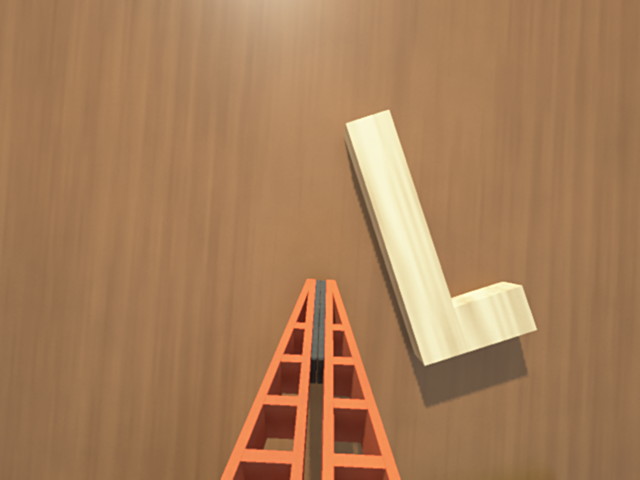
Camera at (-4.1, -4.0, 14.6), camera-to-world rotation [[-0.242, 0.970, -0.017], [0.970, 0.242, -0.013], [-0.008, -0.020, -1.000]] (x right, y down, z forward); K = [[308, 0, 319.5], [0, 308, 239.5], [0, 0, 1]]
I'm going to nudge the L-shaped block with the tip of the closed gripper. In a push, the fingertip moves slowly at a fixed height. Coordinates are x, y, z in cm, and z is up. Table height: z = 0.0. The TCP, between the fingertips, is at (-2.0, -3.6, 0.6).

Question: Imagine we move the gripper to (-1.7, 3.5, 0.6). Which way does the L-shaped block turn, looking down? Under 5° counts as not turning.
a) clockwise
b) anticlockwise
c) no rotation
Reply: b
